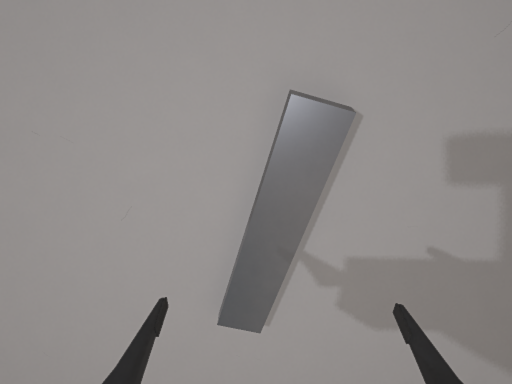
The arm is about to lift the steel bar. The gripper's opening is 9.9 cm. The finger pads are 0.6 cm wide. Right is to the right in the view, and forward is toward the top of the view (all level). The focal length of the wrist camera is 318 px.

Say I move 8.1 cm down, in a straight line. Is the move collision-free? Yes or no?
Yes

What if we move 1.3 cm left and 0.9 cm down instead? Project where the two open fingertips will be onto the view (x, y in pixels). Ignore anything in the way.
(145, 284) and (357, 290)

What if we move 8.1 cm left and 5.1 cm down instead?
(53, 229) and (222, 233)

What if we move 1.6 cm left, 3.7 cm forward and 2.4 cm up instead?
(83, 280) and (394, 288)

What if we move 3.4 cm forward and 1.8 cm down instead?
(168, 216) and (395, 221)
